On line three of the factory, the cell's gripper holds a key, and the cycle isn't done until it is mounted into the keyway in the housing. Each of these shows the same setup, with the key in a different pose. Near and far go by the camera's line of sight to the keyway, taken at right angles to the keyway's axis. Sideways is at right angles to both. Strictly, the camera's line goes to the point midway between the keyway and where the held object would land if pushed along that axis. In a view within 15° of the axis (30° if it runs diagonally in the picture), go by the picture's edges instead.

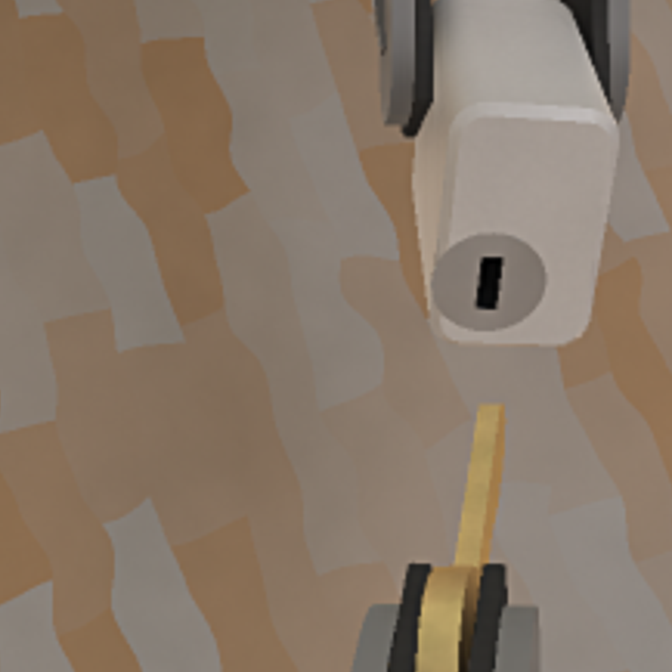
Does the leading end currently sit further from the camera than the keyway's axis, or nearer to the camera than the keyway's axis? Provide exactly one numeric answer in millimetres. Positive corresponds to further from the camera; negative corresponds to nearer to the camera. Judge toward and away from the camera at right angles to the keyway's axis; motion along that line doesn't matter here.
7.7

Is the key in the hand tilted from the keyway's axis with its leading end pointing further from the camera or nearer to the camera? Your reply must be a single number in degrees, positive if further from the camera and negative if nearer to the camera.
3
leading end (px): [494, 412]
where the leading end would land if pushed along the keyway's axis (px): [482, 345]
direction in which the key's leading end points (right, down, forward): [-0.01, -0.50, 0.86]

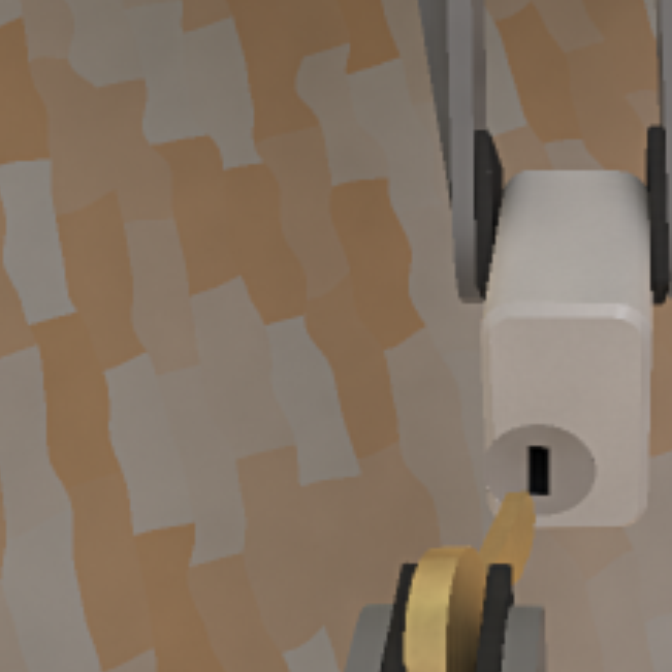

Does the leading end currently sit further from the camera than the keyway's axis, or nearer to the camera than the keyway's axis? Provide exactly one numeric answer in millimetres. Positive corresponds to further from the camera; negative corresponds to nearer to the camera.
0.9

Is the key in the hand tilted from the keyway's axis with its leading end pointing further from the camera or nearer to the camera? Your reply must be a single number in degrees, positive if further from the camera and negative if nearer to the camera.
19
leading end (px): [524, 511]
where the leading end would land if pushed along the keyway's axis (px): [528, 476]
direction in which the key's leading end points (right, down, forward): [0.06, -0.18, 0.98]

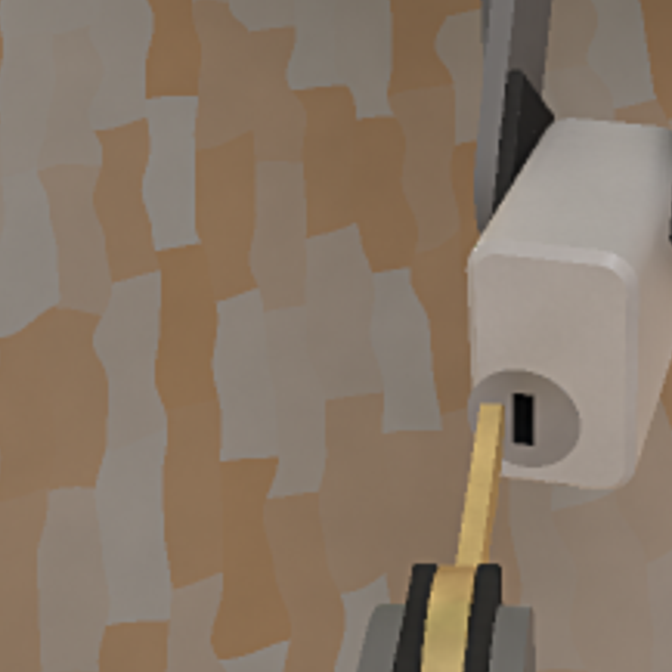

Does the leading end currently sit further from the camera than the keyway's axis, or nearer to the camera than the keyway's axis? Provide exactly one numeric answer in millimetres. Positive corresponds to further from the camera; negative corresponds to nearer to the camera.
-1.7
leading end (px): [494, 412]
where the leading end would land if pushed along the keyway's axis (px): [502, 395]
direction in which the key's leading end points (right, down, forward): [-0.01, -0.50, 0.86]

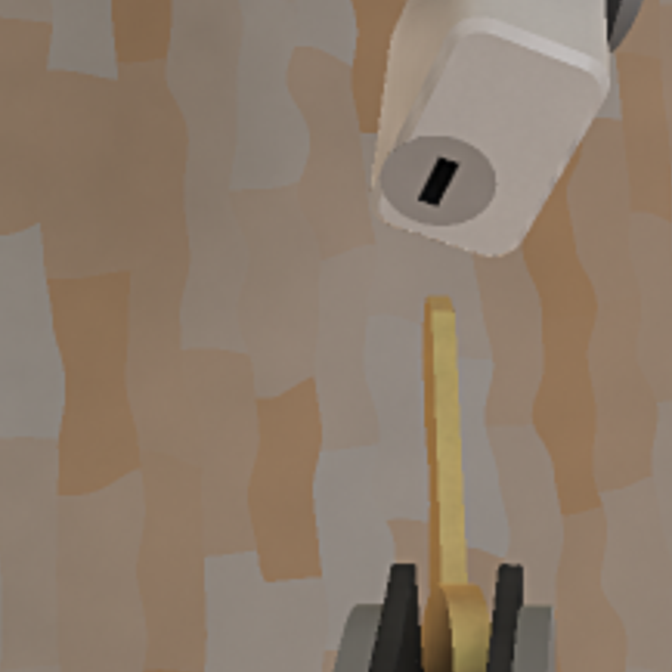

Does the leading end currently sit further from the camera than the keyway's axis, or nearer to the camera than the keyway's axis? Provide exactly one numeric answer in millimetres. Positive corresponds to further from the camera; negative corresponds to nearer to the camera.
-3.1

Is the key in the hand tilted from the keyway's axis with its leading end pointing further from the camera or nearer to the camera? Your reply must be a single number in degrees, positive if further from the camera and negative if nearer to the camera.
-16
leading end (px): [436, 300]
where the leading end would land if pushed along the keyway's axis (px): [447, 159]
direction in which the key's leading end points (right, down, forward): [-0.11, -0.85, 0.52]

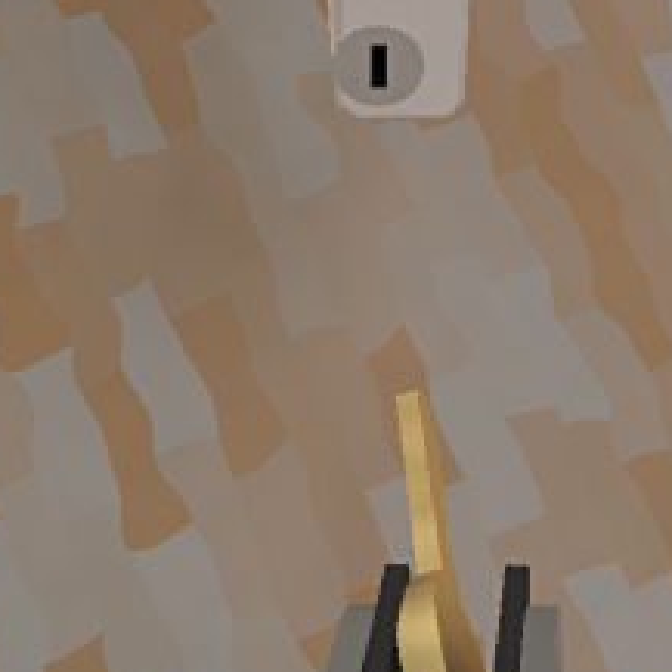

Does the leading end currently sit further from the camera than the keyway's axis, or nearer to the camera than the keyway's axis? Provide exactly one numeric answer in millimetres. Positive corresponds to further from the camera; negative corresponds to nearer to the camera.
1.7

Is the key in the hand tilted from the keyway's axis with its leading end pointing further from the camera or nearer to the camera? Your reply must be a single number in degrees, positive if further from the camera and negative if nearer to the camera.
3
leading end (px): [414, 398]
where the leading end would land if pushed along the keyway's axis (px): [379, 77]
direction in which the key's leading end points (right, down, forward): [-0.21, -0.55, 0.81]

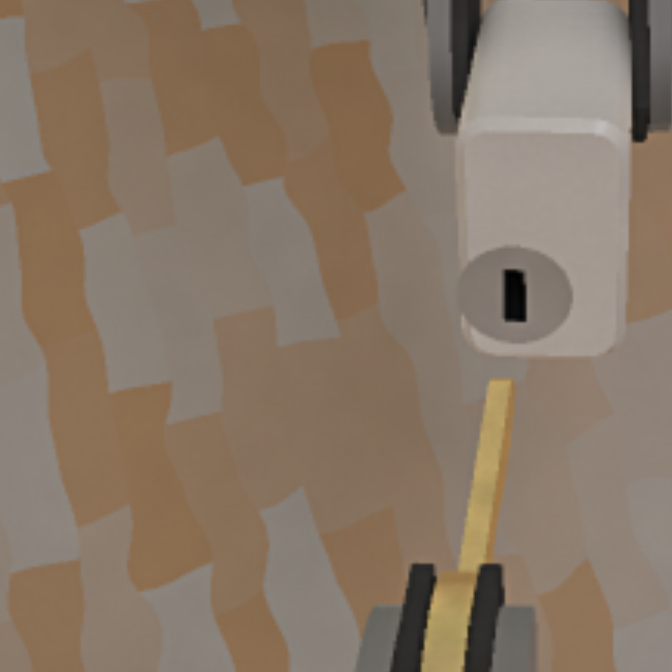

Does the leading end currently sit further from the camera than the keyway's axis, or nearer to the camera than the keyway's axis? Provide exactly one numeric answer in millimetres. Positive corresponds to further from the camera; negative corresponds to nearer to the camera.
3.6

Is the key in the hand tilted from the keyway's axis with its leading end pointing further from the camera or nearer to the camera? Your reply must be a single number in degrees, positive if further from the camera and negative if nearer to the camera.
-4
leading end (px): [504, 385]
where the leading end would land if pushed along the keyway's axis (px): [511, 323]
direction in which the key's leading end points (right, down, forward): [0.02, -0.59, 0.81]
